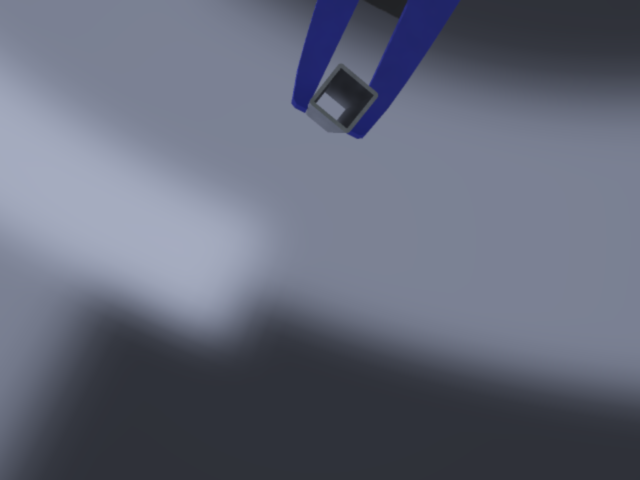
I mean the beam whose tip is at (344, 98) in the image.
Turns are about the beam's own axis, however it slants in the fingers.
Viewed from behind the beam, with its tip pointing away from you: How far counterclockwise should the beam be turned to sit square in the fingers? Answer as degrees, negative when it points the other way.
-13
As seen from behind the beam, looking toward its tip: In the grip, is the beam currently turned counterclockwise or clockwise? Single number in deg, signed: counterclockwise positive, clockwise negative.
13
